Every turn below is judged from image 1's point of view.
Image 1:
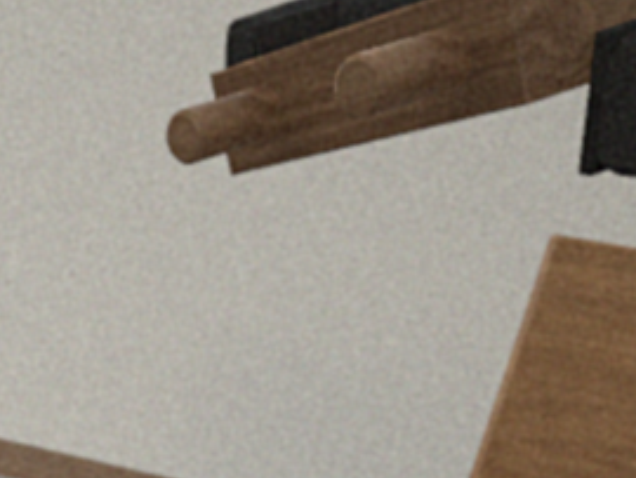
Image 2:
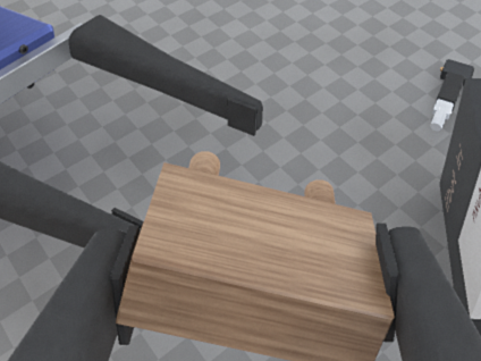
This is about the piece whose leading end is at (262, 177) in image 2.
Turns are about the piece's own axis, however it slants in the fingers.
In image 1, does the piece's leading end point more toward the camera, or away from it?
Toward
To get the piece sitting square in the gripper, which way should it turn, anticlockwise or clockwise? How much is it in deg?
16° clockwise
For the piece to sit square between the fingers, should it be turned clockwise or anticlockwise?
Clockwise
